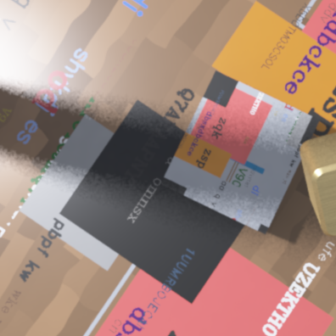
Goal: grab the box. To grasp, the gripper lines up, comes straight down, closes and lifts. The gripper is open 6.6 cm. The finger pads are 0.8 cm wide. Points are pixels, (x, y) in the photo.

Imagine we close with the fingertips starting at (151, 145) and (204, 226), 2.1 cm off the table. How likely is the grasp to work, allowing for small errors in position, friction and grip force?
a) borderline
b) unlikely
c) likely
b
